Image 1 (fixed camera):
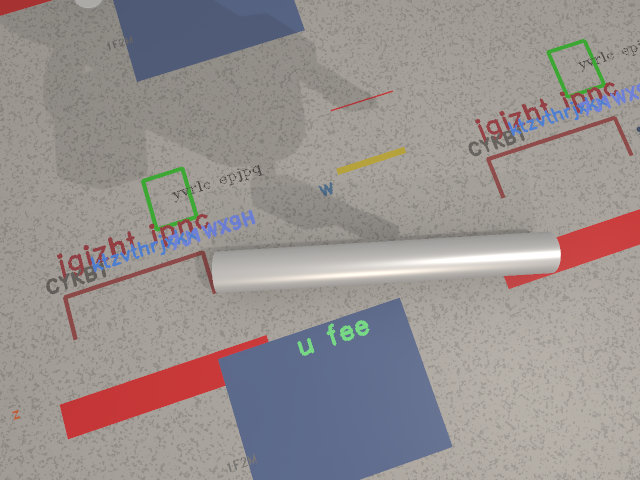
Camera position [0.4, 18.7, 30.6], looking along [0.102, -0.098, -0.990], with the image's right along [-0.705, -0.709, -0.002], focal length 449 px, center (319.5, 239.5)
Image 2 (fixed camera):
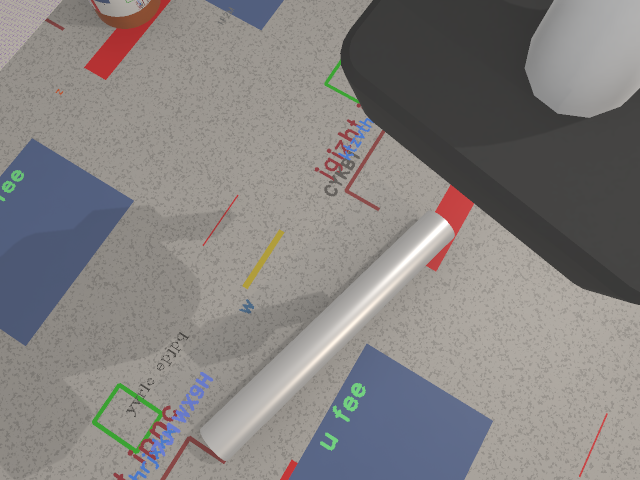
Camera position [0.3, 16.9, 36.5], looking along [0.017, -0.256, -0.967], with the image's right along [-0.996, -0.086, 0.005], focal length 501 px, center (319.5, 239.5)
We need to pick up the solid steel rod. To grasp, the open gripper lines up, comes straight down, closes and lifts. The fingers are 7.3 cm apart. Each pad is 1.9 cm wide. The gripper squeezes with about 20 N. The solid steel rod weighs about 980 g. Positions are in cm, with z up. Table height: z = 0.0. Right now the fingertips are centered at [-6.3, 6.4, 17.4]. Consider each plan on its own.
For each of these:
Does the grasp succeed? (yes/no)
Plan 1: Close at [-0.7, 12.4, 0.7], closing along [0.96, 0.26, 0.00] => no
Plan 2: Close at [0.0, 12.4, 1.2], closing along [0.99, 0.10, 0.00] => no
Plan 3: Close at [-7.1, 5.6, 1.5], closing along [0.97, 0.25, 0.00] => no
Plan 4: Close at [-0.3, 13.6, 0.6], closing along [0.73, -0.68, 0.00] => yes
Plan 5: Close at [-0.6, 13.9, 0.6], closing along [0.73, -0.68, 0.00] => yes
